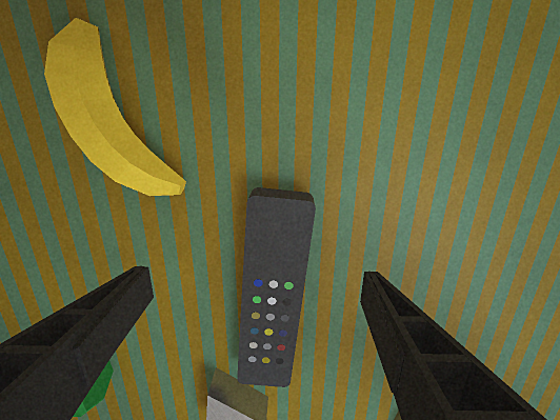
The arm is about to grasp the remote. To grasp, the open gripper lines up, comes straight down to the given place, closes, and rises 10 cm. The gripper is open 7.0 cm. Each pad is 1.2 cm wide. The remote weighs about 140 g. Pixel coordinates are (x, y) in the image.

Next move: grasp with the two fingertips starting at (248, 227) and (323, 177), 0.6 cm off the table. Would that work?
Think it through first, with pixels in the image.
Way in: a finger hits the remote at (250, 241).
Answer: No
